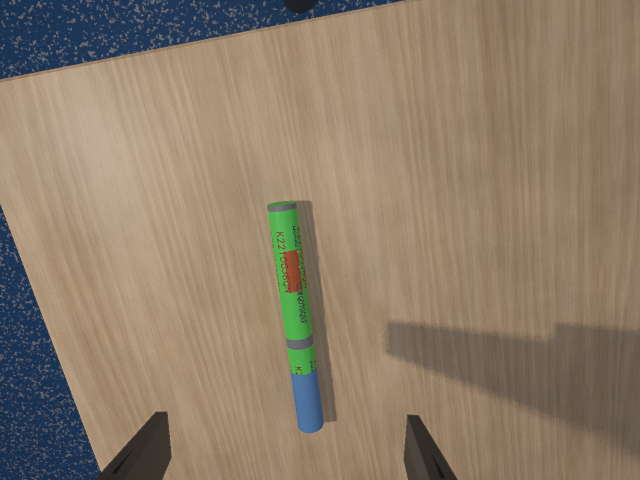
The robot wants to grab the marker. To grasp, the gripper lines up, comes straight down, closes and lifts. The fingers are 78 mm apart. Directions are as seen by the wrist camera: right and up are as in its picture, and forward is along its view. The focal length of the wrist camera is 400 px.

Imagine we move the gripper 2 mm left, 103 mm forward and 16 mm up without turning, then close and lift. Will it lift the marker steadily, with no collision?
Yes
